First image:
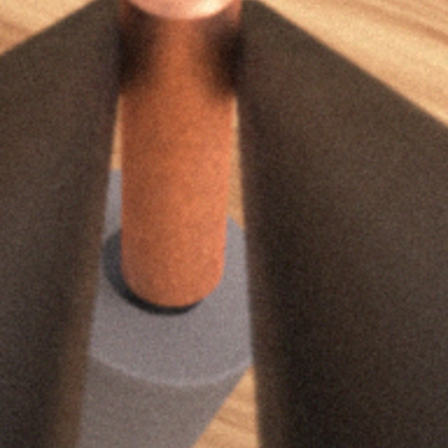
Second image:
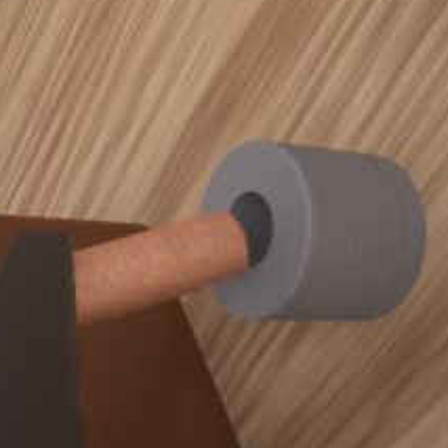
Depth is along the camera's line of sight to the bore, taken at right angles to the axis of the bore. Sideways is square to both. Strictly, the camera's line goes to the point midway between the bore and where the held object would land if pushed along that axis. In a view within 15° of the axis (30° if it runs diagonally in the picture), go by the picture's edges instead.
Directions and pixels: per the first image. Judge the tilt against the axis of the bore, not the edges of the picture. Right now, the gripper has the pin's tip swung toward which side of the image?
Right
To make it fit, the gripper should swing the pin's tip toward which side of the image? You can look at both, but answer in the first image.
Left
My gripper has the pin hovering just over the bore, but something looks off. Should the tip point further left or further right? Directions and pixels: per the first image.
Further left.
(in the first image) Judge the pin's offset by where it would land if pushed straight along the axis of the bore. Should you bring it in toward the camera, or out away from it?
Out away from it
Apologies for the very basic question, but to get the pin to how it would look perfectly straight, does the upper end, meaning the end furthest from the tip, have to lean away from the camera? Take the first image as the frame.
Yes
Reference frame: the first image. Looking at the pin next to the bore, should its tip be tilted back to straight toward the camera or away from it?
Its tip should be tilted back toward the camera.
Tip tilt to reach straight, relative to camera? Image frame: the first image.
10° toward the camera.
